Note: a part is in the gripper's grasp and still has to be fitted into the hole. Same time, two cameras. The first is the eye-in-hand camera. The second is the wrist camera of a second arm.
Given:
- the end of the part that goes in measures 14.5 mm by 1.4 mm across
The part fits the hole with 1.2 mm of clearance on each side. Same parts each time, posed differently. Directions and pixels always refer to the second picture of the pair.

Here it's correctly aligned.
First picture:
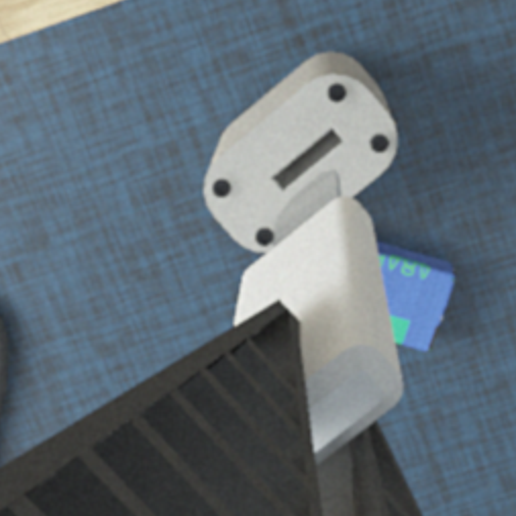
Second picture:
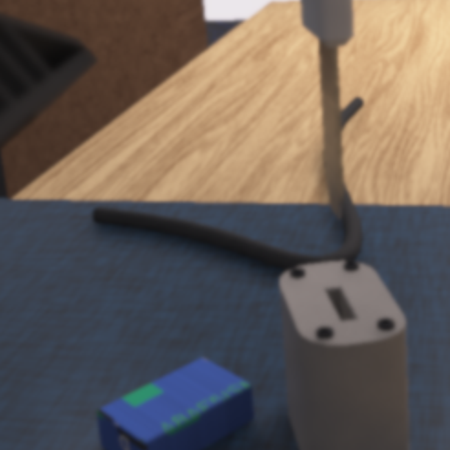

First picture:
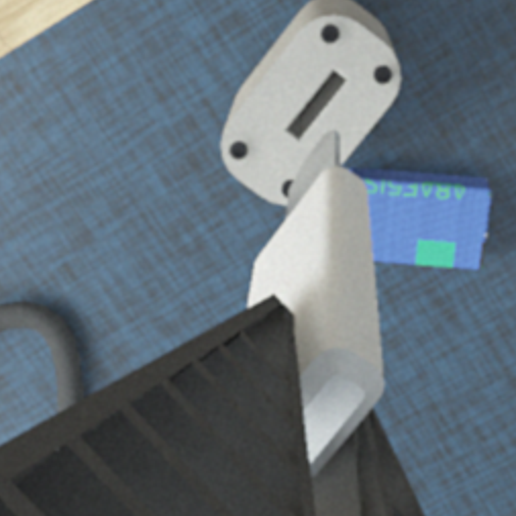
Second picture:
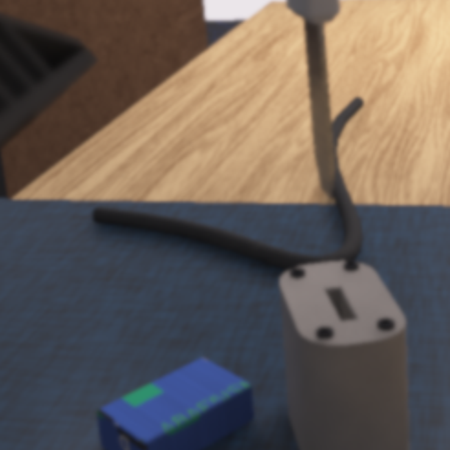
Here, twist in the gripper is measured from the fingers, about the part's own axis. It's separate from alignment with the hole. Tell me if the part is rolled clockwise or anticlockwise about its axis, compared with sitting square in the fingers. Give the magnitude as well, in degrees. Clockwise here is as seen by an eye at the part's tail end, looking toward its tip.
14° anticlockwise

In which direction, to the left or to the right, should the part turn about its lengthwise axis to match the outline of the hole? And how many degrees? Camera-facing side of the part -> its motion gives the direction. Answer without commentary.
2° left

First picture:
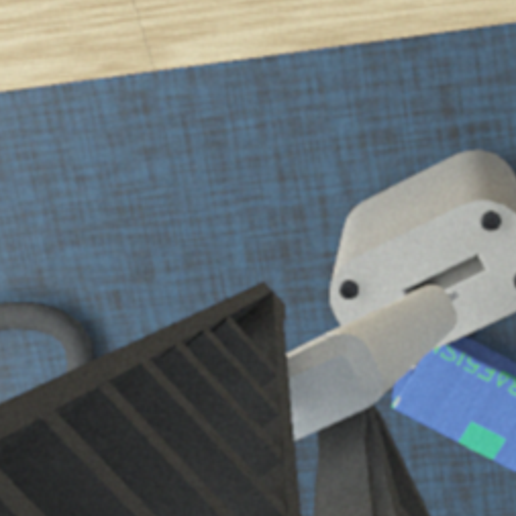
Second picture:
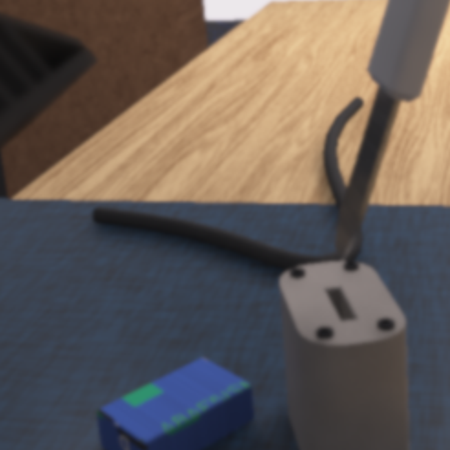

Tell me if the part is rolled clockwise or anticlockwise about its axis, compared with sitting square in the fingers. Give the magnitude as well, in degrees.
11° clockwise

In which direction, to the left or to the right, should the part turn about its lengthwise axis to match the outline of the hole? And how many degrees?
0°

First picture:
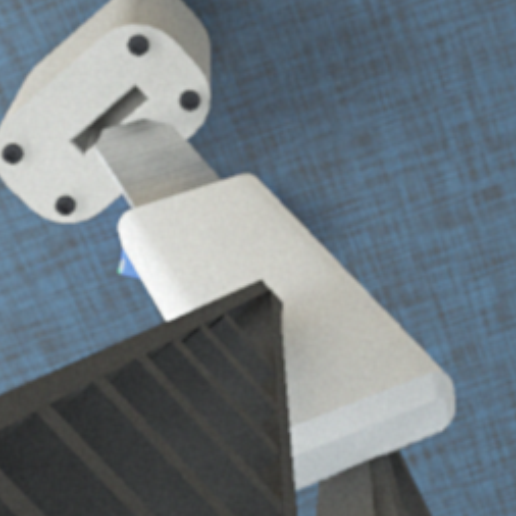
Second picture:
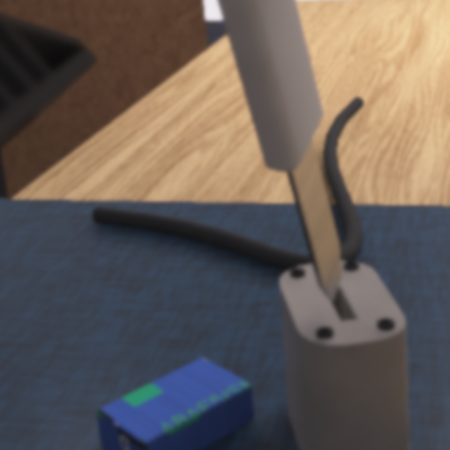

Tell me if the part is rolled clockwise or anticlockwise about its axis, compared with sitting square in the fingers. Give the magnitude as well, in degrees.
27° clockwise

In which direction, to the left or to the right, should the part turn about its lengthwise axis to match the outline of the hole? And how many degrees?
30° right

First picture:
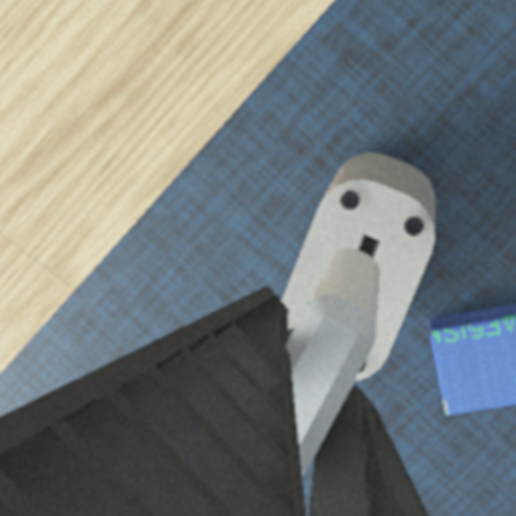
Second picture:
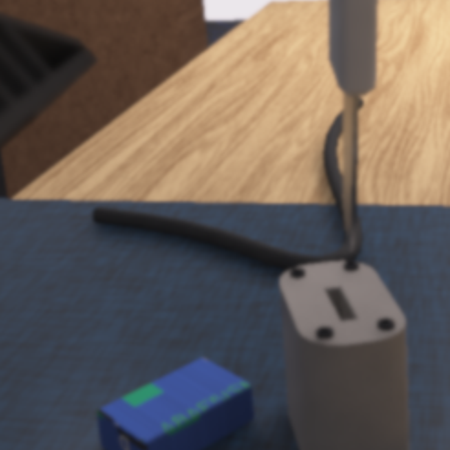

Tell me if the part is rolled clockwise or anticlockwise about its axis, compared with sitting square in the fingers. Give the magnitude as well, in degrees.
22° anticlockwise

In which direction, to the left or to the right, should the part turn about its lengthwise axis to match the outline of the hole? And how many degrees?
6° right
